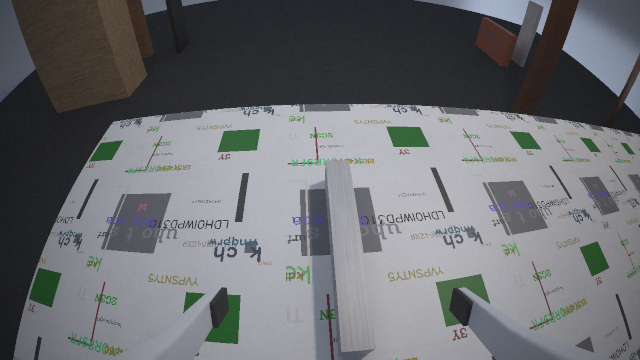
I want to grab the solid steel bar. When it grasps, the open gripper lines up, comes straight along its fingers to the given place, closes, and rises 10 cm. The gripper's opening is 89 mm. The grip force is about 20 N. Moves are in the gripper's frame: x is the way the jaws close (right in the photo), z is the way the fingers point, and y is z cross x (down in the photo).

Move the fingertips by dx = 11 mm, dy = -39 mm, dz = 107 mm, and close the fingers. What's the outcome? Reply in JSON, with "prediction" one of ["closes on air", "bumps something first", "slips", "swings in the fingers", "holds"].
{"prediction": "closes on air"}

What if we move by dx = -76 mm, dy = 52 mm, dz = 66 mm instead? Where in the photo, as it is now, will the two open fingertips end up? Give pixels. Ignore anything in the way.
(164, 307) and (283, 323)

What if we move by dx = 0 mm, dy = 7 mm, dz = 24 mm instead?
(244, 289) and (428, 290)

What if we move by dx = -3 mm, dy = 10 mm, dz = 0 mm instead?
(224, 318) and (440, 319)

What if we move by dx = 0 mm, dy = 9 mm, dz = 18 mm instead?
(241, 298) and (432, 298)

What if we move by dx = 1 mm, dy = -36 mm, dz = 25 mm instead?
(243, 199) and (438, 203)

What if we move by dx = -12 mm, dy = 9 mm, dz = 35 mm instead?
(229, 282) and (399, 286)

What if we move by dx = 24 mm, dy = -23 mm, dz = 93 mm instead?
(302, 207) and (427, 208)
